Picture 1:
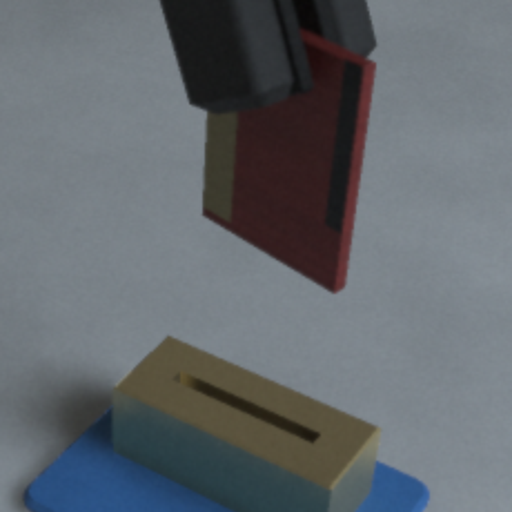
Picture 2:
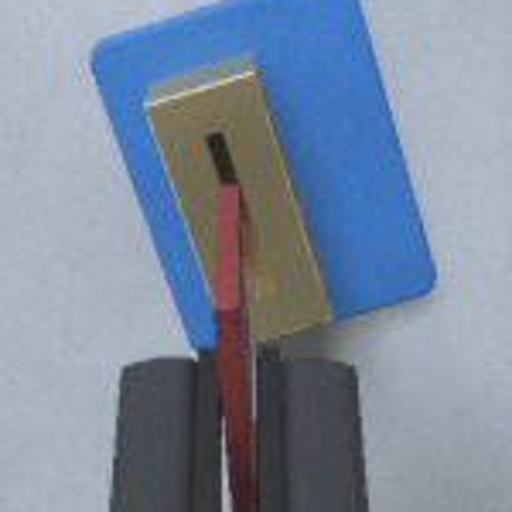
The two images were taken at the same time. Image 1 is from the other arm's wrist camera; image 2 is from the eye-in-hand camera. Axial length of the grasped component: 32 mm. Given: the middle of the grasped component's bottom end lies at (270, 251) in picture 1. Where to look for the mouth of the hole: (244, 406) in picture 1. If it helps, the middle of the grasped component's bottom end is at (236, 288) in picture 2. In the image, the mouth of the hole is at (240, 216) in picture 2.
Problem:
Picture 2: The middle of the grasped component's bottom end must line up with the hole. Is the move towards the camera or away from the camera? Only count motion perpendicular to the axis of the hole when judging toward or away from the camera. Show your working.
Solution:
Picture 2: leading end at (236, 288), hole at (240, 216)
Picture 1: leading end at (270, 251), hole at (244, 406)
Let g be the gap along the axis, d the offset away from picture 2's camera, and s the offset to the right in picture 2
s ≈ -0.6 mm
In picture 2 it looks 7.9 mm out along the axis: 0.33 g + 0.94 d + 0.01 s = 7.9
In picture 1 it looks 20.8 mm out along the axis: 0.74 g + 0.47 d - 0.48 s = 20.8
Solving: g = 28.8 mm, d = -1.7 mm
So: Away
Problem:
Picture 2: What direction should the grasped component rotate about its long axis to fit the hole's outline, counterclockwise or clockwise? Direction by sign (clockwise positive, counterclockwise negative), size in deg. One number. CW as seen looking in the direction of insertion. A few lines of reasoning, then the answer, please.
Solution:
Across its leading end, its midline runs from (227, 288) to (246, 287)
Matched to the hole, that would run from (227, 290) to (245, 285)
So it's rolled about 13° clockwise
So: -13
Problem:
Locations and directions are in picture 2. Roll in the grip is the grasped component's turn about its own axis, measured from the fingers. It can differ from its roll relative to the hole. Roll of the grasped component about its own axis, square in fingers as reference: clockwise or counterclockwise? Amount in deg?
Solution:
4 deg counterclockwise
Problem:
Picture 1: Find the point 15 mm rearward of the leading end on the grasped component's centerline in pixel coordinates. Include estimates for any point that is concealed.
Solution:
(279, 154)
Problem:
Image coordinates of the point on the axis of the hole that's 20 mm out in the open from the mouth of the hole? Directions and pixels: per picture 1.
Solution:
(253, 299)
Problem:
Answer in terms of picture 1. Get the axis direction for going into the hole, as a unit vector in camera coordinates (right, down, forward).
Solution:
[0.01, 0.75, 0.66]
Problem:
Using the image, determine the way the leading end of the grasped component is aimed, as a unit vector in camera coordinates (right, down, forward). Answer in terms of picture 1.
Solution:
[0.01, 0.75, 0.66]
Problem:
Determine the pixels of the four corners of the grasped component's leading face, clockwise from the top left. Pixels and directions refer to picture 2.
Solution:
(218, 185), (237, 184), (254, 384), (235, 386)
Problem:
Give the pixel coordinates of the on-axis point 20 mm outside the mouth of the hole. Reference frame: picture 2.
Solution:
(241, 272)
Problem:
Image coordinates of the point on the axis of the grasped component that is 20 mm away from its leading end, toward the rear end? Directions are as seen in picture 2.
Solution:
(236, 371)
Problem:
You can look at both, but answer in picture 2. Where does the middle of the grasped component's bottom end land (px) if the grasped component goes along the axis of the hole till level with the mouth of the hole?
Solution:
(236, 203)
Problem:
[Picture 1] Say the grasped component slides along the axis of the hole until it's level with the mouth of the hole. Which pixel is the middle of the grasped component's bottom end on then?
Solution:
(256, 411)
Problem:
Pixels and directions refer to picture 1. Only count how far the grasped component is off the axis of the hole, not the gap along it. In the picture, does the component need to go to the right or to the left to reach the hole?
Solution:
It needs to go to the left.
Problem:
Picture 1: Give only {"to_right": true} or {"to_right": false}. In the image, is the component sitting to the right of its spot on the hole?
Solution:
{"to_right": true}
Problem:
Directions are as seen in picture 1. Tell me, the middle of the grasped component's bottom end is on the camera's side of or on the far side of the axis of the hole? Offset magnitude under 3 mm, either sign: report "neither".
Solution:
neither
